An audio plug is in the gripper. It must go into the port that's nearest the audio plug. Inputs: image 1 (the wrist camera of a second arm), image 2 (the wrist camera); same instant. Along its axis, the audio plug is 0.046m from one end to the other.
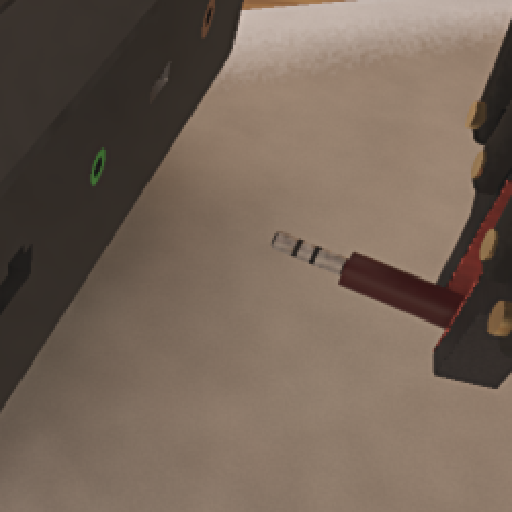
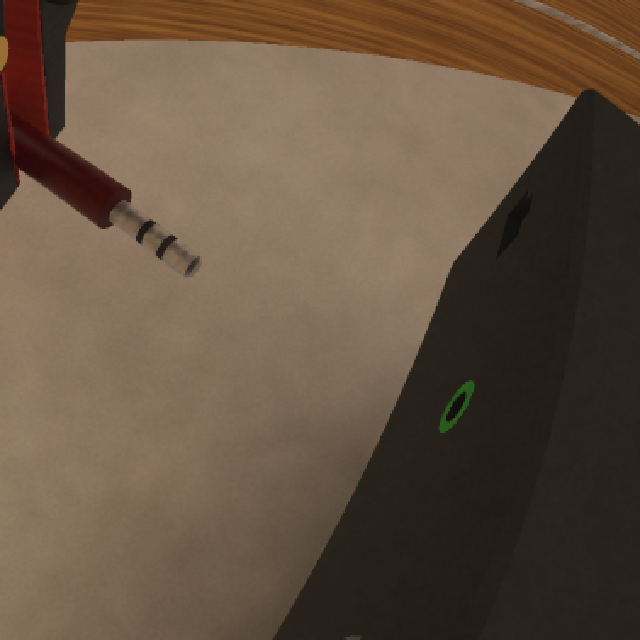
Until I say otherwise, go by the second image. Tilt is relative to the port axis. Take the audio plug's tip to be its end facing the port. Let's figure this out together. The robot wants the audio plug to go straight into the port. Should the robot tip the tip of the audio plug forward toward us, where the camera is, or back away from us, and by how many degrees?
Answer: Back away from us, 5 degrees.
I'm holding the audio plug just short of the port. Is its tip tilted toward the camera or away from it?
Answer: Toward the camera.
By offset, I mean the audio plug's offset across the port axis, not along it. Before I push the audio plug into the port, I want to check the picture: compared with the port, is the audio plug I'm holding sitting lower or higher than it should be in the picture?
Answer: lower
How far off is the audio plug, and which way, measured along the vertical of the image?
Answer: 2.7 mm toward the bottom
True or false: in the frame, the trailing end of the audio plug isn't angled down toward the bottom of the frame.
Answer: True
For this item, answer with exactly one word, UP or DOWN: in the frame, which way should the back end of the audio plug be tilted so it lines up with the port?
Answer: DOWN
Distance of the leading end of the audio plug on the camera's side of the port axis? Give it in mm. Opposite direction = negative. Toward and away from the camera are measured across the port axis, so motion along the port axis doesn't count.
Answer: -3.5
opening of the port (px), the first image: (98, 167)
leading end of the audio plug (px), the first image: (274, 238)
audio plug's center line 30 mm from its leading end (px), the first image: (434, 304)
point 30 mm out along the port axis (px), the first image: (246, 210)
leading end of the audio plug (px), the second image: (195, 269)
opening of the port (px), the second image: (456, 406)
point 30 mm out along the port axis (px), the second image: (246, 273)
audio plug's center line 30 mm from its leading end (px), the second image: (33, 152)
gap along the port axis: 36.3 mm
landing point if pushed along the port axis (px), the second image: (438, 421)
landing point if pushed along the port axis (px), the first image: (96, 185)
